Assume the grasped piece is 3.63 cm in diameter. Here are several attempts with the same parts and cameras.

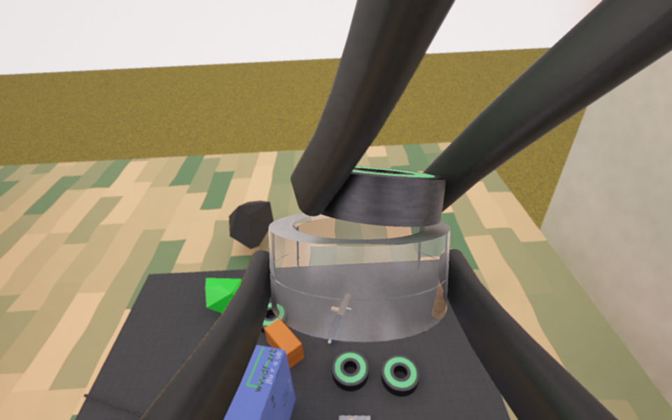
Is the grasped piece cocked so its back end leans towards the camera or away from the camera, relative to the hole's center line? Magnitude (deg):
0°
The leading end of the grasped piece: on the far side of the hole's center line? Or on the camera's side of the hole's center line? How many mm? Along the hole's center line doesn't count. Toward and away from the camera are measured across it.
5.7 mm to the camera's side
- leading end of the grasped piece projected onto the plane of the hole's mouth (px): (374, 227)
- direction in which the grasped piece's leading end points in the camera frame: [-0.09, 0.98, 0.16]

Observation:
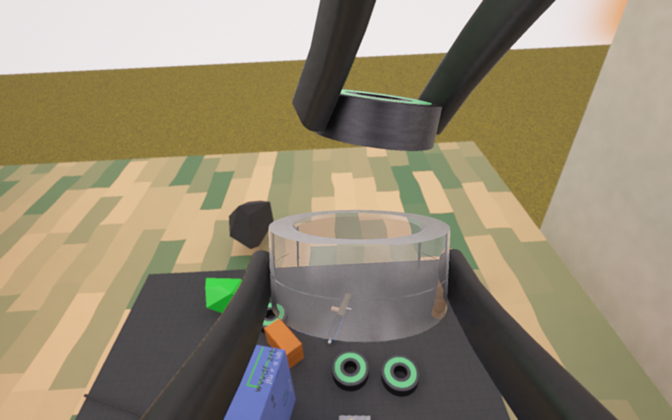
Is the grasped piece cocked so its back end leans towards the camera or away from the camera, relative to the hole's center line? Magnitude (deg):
11° towards
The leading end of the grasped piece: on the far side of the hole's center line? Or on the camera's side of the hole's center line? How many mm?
4.1 mm to the far side
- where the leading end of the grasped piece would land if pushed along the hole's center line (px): (371, 221)
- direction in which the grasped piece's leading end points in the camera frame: [-0.12, 0.93, 0.35]

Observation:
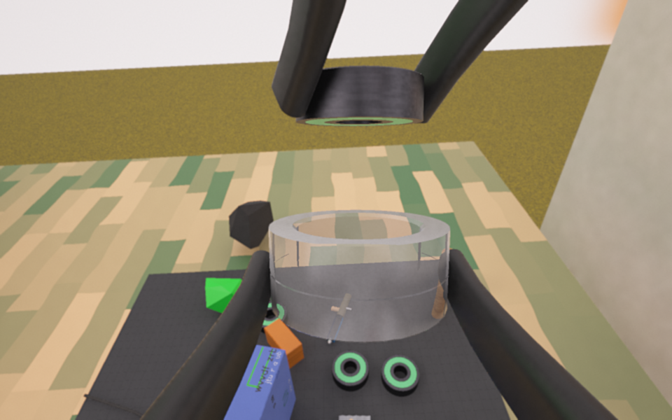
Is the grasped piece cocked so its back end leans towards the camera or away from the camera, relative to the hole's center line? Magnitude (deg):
0°
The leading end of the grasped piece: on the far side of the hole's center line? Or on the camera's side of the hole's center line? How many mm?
0.0 mm
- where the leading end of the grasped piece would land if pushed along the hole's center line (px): (358, 223)
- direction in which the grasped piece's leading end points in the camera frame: [0.00, 0.99, 0.15]

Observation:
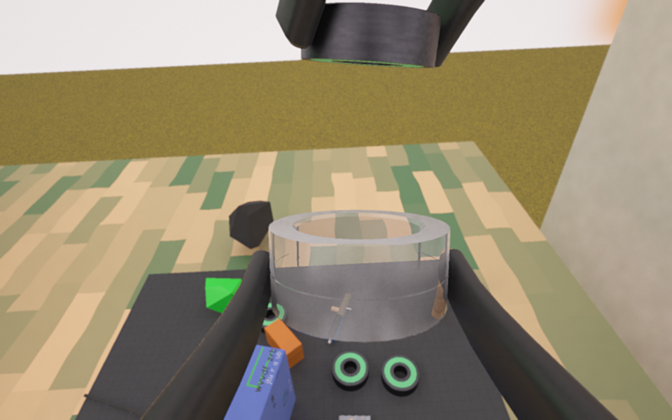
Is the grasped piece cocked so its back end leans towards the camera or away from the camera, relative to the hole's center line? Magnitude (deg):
11° towards
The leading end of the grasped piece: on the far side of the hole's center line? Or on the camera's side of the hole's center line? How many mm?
3.2 mm to the camera's side
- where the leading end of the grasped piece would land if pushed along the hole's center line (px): (365, 226)
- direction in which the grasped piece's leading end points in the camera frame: [-0.06, 0.94, 0.34]

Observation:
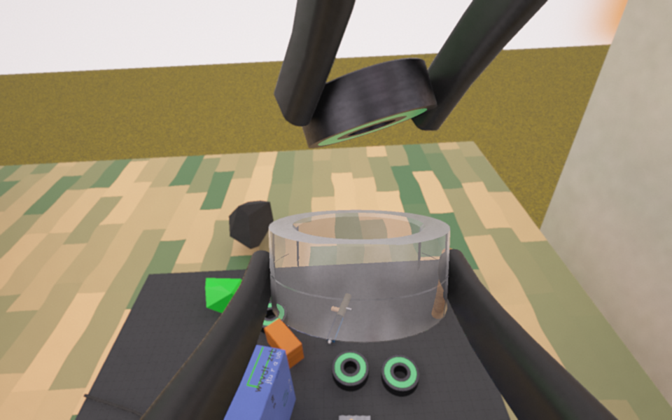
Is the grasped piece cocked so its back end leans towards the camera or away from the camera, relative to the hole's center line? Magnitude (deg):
2° away
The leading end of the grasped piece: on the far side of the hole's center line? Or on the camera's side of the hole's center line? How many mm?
5.4 mm to the camera's side
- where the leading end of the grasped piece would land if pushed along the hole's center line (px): (370, 227)
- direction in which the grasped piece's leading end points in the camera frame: [0.30, 0.95, 0.09]

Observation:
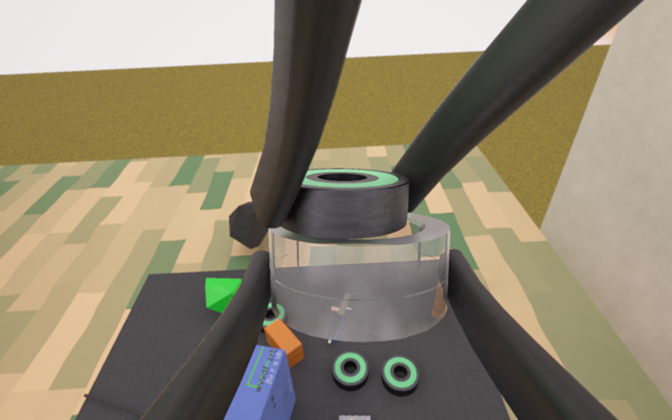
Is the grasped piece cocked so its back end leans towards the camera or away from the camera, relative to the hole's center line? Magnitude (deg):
5° towards
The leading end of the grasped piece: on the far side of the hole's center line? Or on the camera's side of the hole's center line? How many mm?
7.0 mm to the camera's side
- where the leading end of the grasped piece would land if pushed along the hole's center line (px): (341, 228)
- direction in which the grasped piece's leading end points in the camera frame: [-0.01, 0.97, 0.24]

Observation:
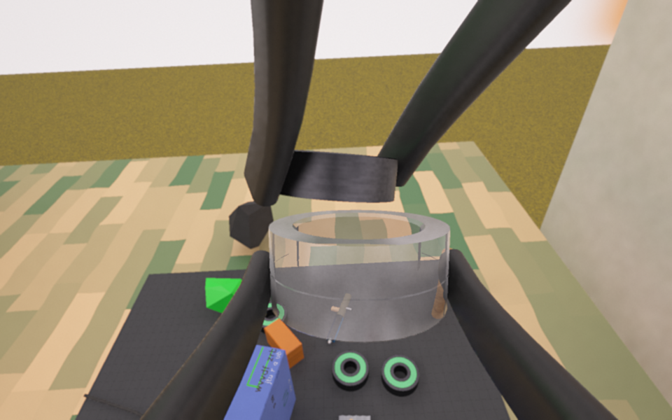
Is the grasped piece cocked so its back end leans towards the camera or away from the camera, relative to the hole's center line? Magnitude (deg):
2° away
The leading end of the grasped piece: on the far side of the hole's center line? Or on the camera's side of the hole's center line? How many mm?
2.0 mm to the camera's side
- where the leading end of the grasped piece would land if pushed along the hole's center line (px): (332, 225)
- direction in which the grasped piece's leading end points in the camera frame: [-0.08, 0.99, 0.11]

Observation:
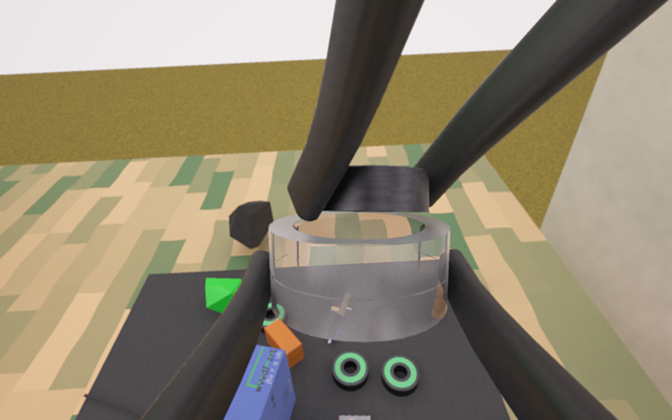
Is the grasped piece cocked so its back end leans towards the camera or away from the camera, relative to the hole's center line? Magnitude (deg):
10° away
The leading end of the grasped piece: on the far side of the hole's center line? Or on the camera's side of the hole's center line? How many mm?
1.5 mm to the far side
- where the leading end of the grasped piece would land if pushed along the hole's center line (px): (367, 222)
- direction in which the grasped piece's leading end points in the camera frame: [-0.01, 1.00, -0.02]
